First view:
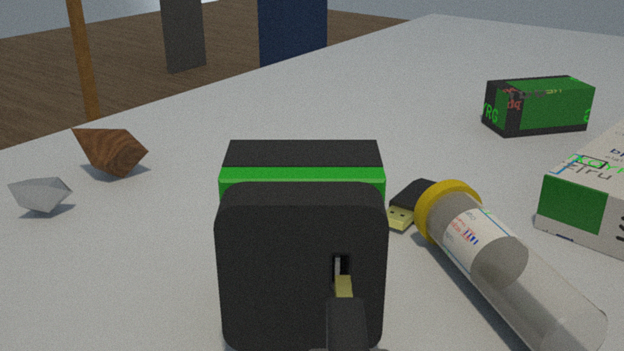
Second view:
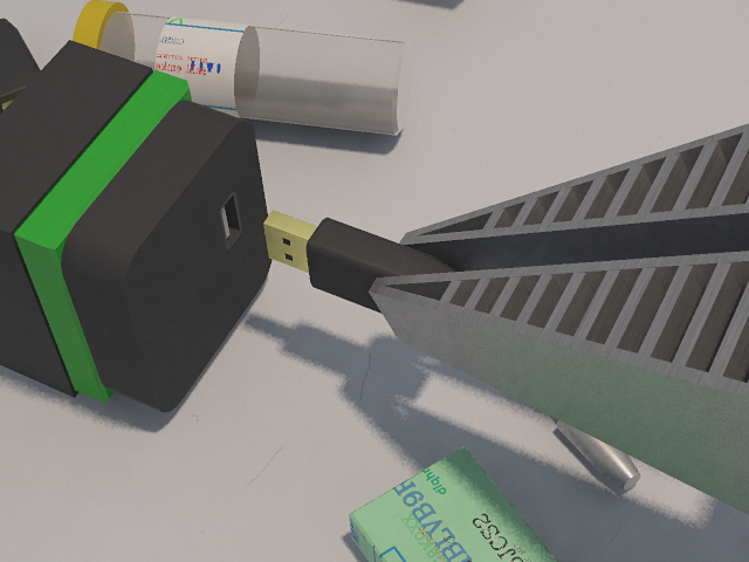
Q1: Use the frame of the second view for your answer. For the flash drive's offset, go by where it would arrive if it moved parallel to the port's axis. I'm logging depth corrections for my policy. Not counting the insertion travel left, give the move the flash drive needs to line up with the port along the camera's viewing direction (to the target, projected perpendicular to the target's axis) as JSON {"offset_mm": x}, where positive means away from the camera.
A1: {"offset_mm": 0.6}
